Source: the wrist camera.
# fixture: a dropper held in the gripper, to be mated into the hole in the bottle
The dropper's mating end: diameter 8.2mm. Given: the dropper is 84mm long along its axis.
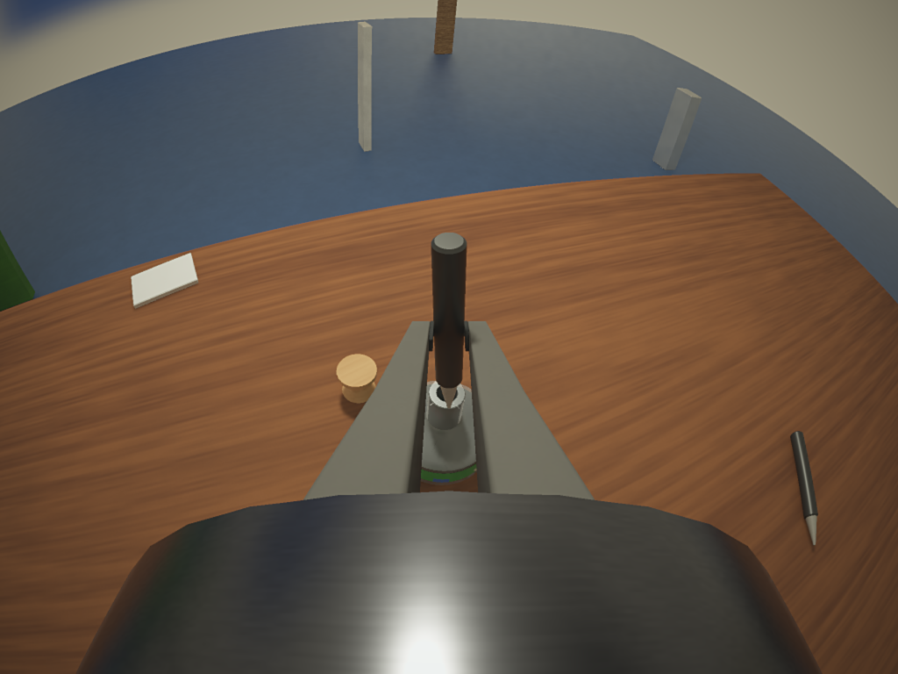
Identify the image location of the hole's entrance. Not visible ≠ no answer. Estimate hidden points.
[447, 392]
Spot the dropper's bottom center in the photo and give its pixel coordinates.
[449, 406]
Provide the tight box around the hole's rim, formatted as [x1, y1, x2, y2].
[436, 383, 458, 402]
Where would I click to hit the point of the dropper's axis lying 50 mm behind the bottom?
[449, 323]
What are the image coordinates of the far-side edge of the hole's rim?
[448, 383]
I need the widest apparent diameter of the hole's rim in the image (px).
22 px
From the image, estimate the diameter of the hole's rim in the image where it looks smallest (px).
18 px
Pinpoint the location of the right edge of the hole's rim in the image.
[458, 394]
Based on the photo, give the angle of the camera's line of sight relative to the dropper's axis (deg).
34.1°
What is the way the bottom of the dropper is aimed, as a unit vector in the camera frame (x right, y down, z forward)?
[0.00, 0.68, 0.73]
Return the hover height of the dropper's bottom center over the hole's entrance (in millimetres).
13.2 mm
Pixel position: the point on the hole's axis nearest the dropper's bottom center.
[449, 376]
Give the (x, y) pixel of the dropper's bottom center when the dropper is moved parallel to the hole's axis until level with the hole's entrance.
[446, 422]
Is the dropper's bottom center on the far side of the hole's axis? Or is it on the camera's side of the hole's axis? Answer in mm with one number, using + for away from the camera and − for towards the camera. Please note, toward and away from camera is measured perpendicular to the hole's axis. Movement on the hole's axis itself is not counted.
-15.9
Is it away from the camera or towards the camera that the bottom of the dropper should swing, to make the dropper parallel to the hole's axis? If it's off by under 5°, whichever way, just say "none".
none
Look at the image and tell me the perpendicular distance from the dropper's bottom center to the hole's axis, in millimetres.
16.0 mm
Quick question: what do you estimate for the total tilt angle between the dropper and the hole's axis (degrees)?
5.2°
